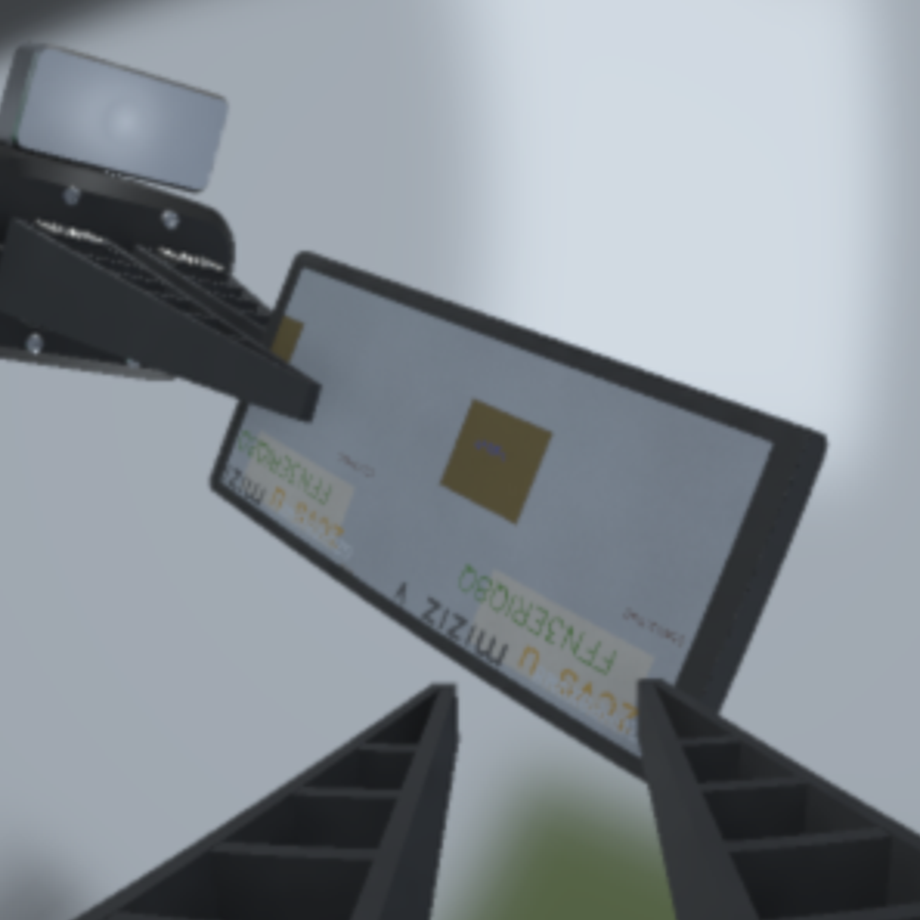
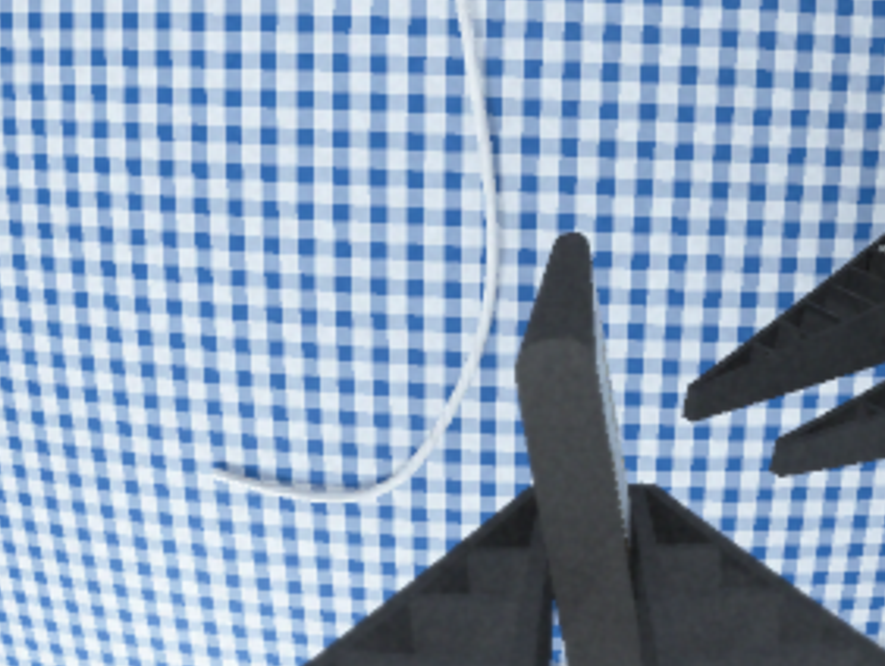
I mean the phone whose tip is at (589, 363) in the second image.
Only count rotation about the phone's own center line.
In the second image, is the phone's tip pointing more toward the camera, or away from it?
Away

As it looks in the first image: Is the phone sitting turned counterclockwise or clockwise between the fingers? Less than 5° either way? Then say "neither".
Clockwise
